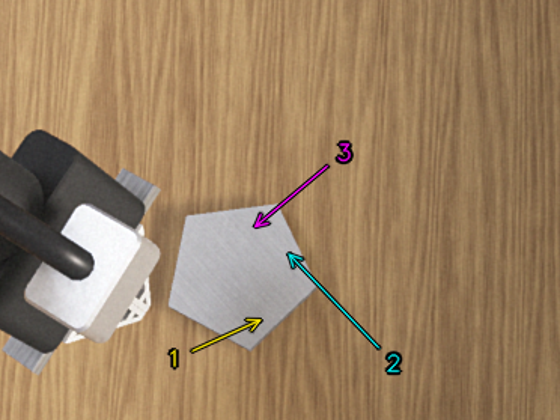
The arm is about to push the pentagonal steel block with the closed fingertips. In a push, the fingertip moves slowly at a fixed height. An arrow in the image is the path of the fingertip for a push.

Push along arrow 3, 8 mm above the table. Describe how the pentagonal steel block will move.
It slides, and turns counterclockwise by about 15° (seen from above).
